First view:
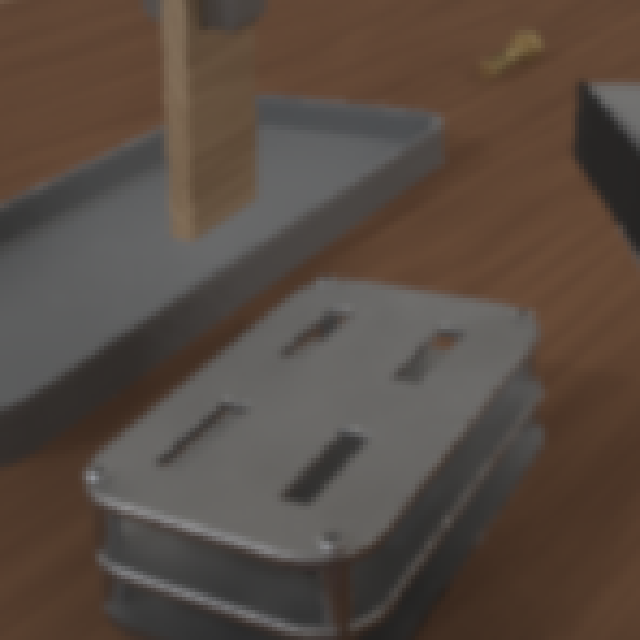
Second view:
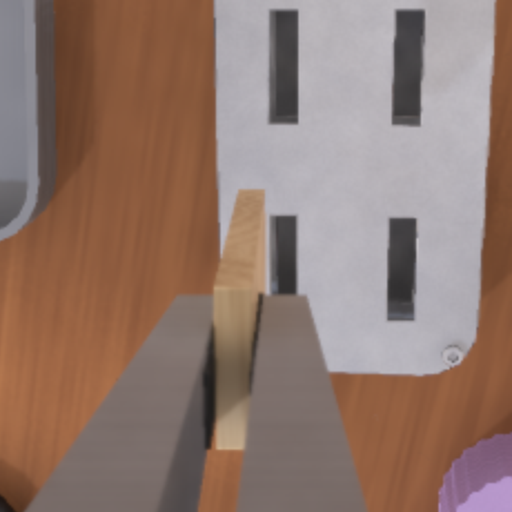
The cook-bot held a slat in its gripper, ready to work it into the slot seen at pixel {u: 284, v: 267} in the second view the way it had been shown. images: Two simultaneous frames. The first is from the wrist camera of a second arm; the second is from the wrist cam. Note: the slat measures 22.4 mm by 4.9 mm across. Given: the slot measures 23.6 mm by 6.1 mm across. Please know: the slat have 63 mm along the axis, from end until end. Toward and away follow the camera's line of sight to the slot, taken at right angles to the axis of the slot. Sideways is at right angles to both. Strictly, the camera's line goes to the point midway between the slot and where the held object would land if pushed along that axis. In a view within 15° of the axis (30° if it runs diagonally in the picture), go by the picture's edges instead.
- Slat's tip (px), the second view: [252, 248]
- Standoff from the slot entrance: 38 mm
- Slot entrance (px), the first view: [203, 433]
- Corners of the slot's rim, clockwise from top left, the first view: [153, 462], [224, 400], [250, 406], [180, 470]
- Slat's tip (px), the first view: [215, 217]
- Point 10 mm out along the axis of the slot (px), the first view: [197, 386]
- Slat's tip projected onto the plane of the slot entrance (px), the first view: [234, 396]
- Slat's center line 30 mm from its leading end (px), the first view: [211, 66]
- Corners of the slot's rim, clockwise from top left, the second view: [270, 215], [297, 216], [297, 317], [270, 317]
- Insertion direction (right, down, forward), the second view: [0.09, -0.30, 0.95]

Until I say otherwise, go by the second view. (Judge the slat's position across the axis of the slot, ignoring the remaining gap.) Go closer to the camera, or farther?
Farther.

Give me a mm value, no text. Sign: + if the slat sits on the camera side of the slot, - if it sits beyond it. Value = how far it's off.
12
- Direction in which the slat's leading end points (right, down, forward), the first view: [0.01, 0.95, 0.32]

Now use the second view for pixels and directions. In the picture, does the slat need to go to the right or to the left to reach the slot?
It needs to go to the right.

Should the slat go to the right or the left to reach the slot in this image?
The right

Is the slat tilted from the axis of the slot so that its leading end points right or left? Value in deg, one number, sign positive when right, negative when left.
-4.9

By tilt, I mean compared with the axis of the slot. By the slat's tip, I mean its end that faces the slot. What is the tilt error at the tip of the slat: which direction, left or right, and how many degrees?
Left, 4.9°
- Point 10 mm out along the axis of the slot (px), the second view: [279, 279]
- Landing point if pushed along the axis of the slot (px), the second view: [275, 205]

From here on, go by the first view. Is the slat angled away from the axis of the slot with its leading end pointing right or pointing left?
Left

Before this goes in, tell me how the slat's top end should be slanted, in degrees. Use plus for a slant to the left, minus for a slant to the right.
+4.2°
